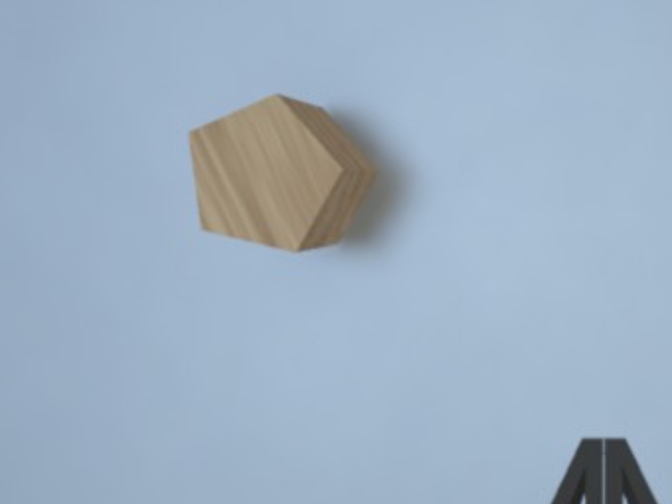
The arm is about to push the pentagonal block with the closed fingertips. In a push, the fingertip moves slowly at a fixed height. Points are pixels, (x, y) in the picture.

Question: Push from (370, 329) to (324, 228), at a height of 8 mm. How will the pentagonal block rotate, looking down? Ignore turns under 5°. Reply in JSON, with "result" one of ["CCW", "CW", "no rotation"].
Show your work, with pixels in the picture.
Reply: In the picture, it goes mostly up.
The center of mass is at (286, 177). Projected to the push's height, it's at (298, 177).
The push's line passes through the center of mass.
Pushing up, through the center of mass, slides it with almost no turn.
Answer: {"result": "no rotation"}
